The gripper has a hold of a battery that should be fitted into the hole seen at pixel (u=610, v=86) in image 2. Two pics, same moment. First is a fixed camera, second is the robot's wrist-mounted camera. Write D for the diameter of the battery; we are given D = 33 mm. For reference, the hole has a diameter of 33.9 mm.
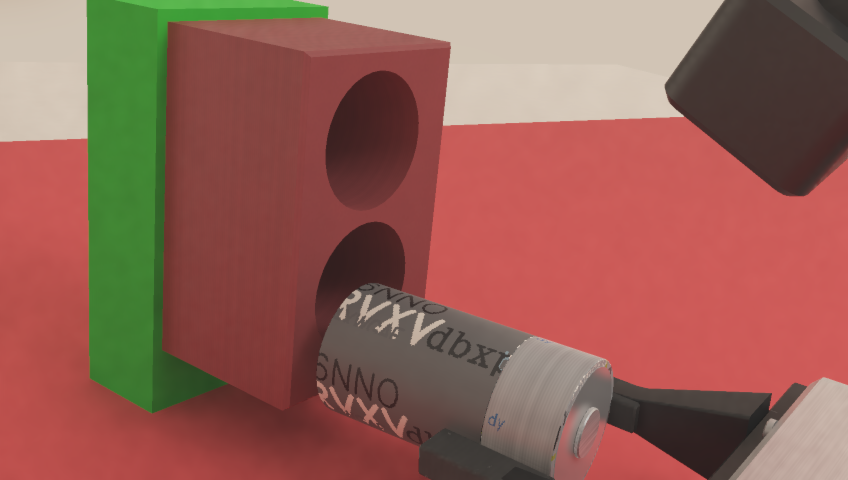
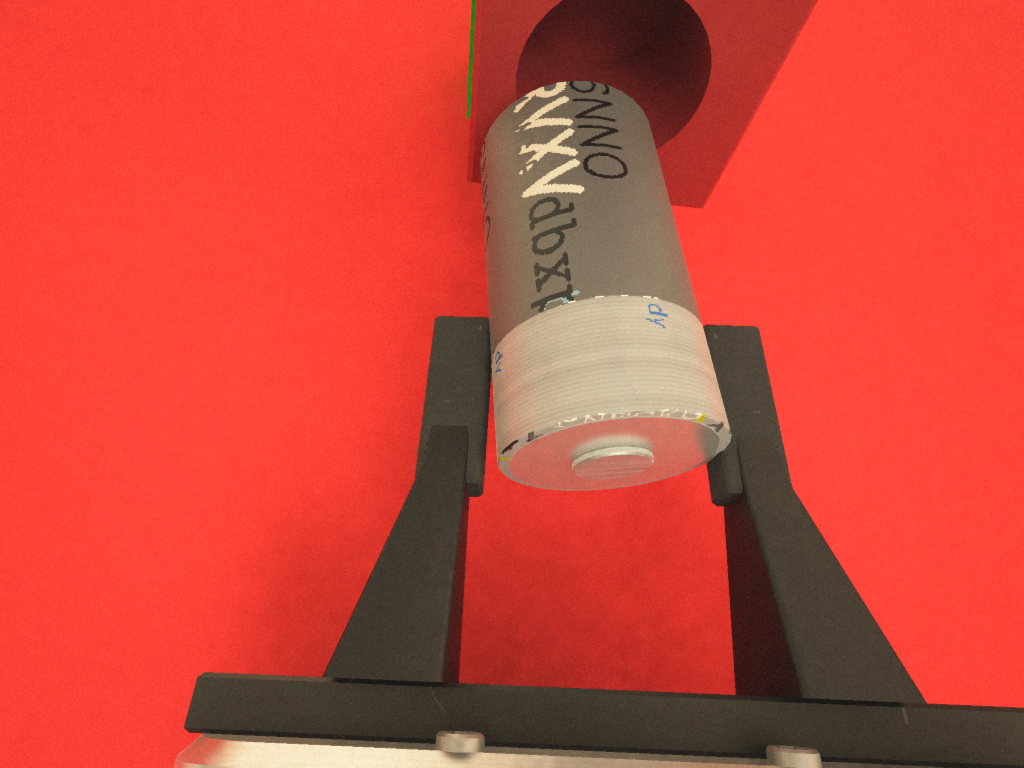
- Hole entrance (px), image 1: (362, 287)
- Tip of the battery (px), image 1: (356, 346)
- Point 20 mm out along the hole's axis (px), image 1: (425, 311)
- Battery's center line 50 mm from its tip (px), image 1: (538, 414)
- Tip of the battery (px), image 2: (565, 159)
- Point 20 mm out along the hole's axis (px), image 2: (616, 163)
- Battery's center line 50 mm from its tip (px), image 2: (601, 390)
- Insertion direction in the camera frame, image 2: [0.04, -0.88, 0.48]
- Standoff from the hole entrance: 4 mm
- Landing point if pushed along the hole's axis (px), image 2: (565, 144)
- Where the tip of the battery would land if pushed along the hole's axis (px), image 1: (343, 341)
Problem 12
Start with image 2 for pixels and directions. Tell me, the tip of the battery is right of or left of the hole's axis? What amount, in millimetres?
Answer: Left, 9 mm
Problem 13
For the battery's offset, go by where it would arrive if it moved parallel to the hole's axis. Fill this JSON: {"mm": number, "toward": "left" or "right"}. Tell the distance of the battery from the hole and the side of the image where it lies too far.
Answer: {"mm": 9, "toward": "left"}
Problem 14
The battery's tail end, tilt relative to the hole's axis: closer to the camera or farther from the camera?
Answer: Farther
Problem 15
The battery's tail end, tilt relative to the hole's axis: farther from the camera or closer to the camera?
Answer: Farther
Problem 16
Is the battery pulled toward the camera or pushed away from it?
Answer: pushed
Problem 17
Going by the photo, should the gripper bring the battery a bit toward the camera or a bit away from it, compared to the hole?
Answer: A bit toward the camera, 11 mm.
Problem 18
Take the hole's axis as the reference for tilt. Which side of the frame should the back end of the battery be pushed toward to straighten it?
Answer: Left
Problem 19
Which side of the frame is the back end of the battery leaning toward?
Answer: Right
